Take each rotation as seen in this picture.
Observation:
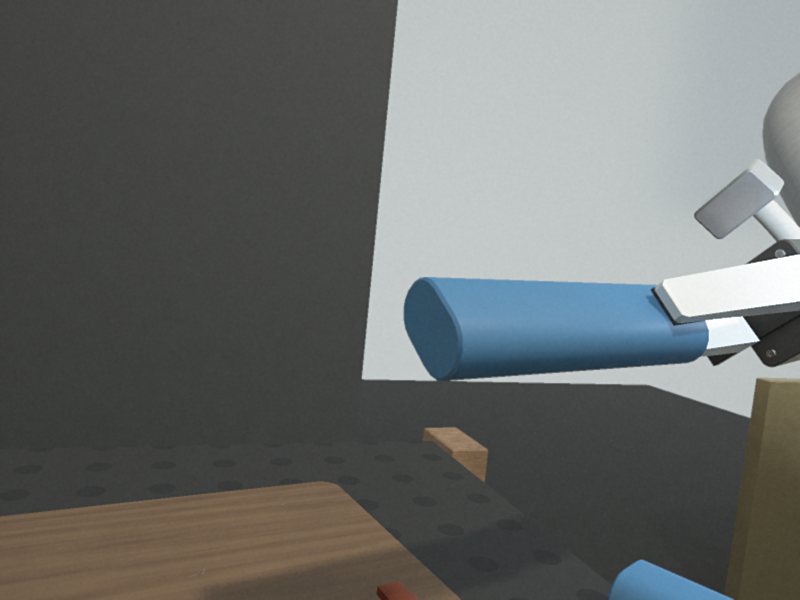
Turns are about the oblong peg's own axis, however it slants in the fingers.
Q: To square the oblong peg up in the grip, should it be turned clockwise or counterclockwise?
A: clockwise
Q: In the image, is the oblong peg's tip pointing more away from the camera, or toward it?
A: toward
